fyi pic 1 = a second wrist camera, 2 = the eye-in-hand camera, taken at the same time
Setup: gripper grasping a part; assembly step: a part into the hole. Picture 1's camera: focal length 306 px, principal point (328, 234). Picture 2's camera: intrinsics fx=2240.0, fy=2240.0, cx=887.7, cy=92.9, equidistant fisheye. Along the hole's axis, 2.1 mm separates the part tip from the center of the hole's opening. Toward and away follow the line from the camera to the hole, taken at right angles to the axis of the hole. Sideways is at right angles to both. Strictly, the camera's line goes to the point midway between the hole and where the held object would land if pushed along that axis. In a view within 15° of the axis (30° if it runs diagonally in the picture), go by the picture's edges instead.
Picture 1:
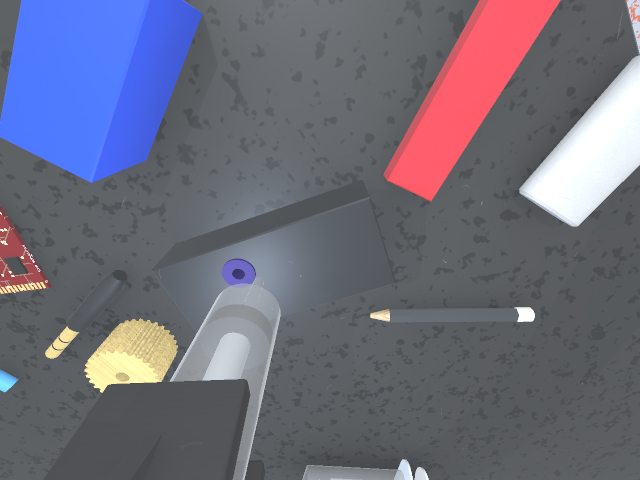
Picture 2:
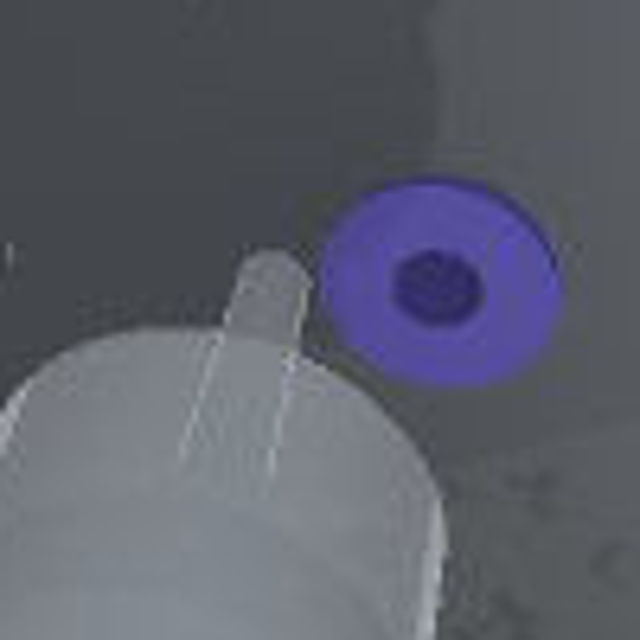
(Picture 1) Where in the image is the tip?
(259, 281)
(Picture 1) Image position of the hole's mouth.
(238, 274)
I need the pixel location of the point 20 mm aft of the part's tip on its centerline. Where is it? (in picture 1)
(247, 312)
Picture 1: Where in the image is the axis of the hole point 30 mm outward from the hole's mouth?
(215, 325)
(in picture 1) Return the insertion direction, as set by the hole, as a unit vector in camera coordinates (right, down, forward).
[-0.02, -0.43, 0.90]
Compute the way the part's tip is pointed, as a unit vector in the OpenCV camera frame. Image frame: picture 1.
[0.00, -0.39, 0.92]
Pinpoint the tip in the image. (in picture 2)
(275, 279)
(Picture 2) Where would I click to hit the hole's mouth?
(437, 289)
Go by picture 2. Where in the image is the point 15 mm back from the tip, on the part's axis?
(228, 455)
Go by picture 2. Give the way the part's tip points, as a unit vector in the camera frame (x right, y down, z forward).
[-0.07, -0.51, 0.86]
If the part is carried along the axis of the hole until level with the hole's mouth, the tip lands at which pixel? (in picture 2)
(282, 259)
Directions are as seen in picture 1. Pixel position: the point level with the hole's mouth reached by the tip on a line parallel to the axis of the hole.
(260, 278)
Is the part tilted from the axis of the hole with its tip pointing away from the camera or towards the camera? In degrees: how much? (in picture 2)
1.9° towards
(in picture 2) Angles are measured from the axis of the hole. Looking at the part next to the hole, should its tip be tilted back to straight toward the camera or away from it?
Its tip should be tilted back away from the camera.
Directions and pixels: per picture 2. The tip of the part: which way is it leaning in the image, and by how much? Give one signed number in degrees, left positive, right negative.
1.9°
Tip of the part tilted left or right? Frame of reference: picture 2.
Left
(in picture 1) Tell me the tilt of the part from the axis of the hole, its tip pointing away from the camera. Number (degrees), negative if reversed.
1.8
